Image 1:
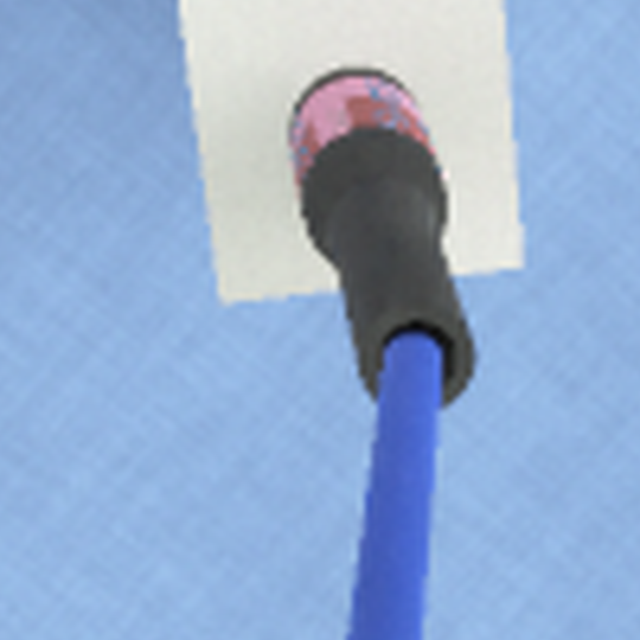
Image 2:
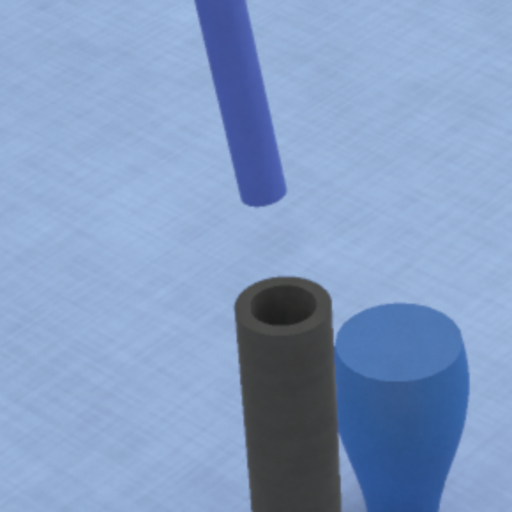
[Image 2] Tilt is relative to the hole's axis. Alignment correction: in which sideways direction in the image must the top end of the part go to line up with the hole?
Right
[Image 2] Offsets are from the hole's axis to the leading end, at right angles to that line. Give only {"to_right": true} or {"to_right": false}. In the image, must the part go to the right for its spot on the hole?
{"to_right": true}
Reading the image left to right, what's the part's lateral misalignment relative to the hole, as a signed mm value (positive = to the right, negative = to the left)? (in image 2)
-1.1 mm
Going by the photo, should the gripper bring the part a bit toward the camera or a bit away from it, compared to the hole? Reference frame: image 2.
A bit toward the camera, 3.6 mm.
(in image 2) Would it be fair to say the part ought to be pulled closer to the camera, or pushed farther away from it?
pulled
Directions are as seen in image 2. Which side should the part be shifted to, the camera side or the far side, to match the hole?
The camera side, 3.6 mm.
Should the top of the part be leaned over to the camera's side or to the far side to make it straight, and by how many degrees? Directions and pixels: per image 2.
To the camera's side, 2 degrees.
